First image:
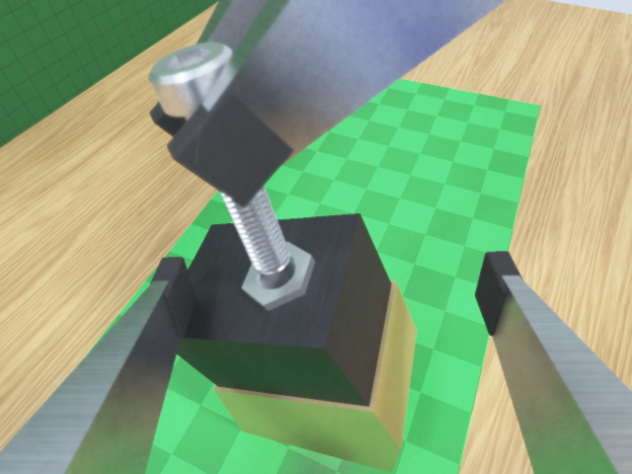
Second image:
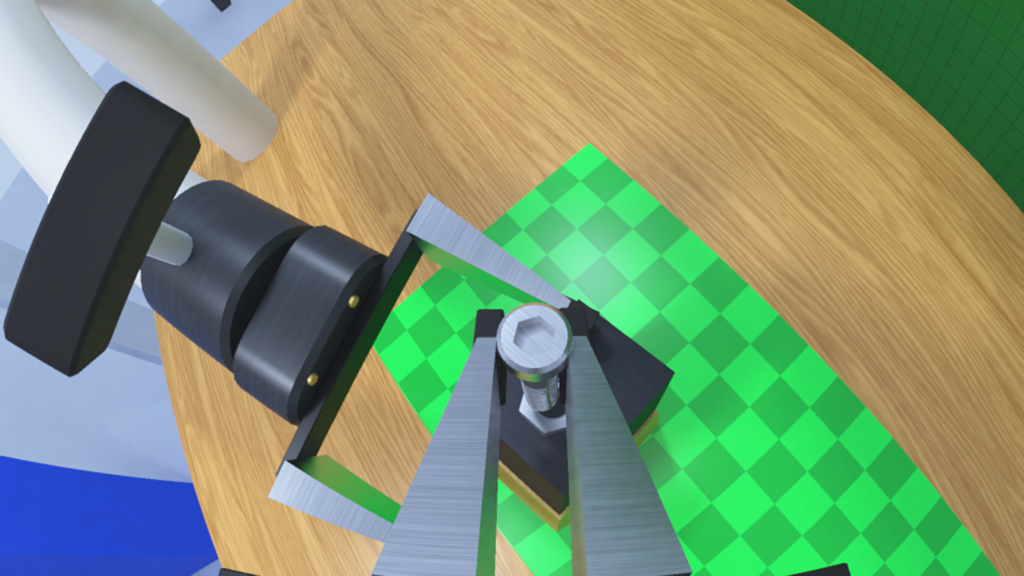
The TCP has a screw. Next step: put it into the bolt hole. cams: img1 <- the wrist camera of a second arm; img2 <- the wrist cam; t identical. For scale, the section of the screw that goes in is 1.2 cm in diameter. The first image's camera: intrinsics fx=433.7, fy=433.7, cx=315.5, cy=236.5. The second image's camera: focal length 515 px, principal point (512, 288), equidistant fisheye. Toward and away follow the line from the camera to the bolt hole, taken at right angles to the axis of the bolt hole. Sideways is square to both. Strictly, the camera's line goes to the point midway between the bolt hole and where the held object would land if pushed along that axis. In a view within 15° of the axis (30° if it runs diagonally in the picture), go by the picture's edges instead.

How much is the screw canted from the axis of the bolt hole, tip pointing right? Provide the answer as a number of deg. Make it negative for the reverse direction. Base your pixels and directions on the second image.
1
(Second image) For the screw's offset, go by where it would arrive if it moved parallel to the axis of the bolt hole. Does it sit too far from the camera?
No.
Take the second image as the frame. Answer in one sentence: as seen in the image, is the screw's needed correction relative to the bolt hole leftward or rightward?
Its needed correction is rightward.
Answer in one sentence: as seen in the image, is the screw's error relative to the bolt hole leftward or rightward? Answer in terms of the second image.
Its error is leftward.
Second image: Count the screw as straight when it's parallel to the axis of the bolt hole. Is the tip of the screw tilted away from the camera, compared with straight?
Yes
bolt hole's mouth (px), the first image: (276, 271)
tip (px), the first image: (272, 261)
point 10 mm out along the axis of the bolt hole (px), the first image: (262, 253)
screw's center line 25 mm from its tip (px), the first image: (246, 199)
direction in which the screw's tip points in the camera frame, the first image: [0.21, 0.71, 0.67]
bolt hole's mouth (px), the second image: (552, 401)
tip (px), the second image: (541, 395)
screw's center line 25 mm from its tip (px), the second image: (539, 377)
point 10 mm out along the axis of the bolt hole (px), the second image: (553, 390)
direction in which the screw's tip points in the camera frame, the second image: [0.08, 0.42, 0.90]
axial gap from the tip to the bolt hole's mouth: 8.6 mm
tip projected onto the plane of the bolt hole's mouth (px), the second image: (541, 404)
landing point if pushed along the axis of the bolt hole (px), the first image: (283, 277)
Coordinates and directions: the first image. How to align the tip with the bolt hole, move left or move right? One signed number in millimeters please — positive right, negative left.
-1.0
